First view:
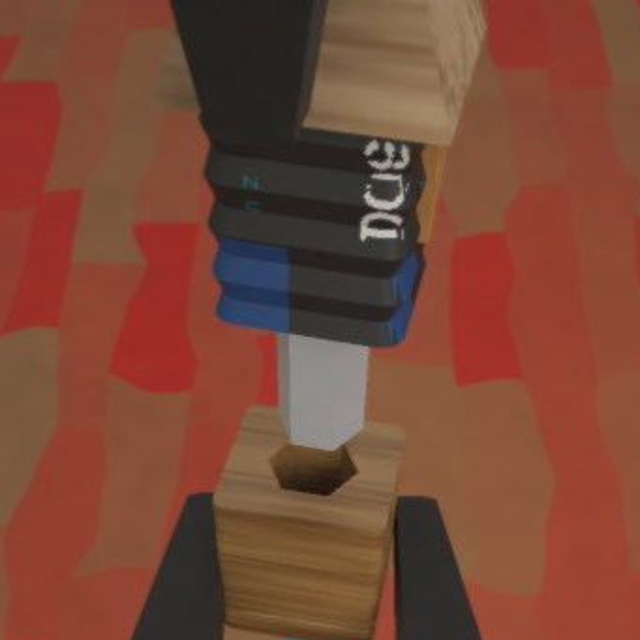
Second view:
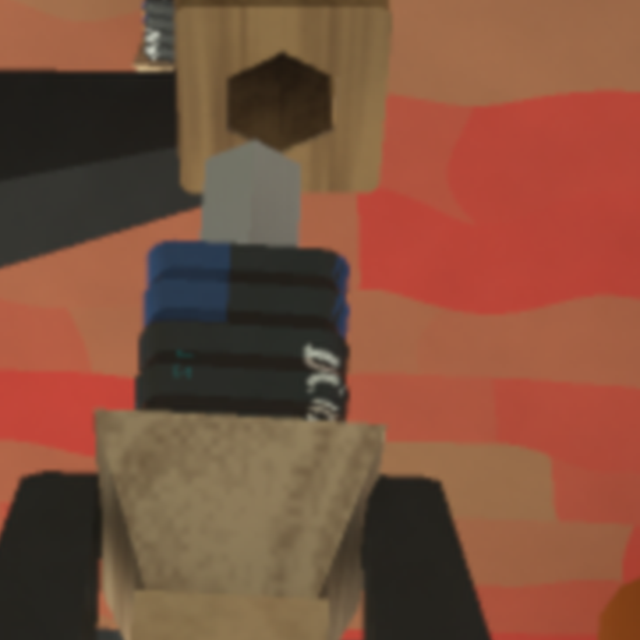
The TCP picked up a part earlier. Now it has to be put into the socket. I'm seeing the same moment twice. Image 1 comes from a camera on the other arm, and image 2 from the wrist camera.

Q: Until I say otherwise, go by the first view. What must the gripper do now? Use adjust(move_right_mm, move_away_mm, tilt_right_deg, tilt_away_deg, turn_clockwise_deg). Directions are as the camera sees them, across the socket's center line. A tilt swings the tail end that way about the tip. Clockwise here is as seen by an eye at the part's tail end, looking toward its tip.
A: adjust(-0.8, 2.9, 0, 3, -2)
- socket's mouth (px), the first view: (312, 464)
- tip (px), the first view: (320, 423)
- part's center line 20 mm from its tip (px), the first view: (324, 265)
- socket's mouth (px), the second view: (281, 105)
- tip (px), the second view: (252, 181)
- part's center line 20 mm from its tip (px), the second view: (244, 344)
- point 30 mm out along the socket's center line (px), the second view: (290, 343)
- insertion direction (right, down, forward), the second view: [-0.03, -0.81, 0.58]
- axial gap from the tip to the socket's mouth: 9 mm
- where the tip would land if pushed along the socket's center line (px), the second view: (251, 116)
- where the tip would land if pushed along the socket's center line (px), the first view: (318, 481)
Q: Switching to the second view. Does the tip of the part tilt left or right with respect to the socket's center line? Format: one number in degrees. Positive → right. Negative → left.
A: +3
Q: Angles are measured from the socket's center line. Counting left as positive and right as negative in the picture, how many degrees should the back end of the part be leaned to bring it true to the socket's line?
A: -3°
